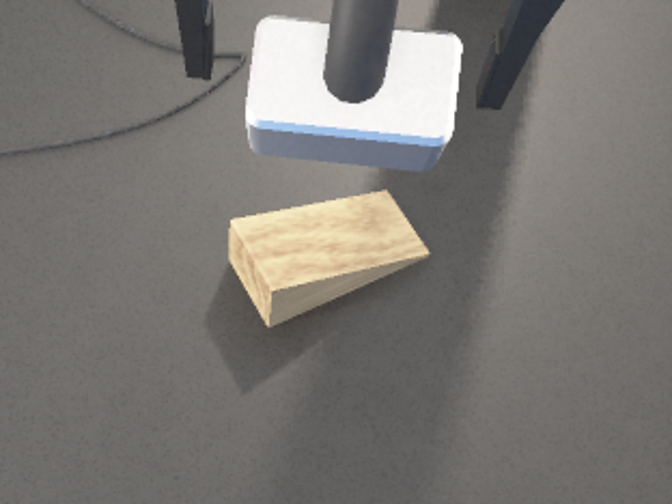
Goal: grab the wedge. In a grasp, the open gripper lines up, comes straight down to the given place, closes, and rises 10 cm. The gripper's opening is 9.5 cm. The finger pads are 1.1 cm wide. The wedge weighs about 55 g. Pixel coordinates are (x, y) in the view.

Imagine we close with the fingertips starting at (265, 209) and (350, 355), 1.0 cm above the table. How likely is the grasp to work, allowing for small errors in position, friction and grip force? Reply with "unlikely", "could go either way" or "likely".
likely
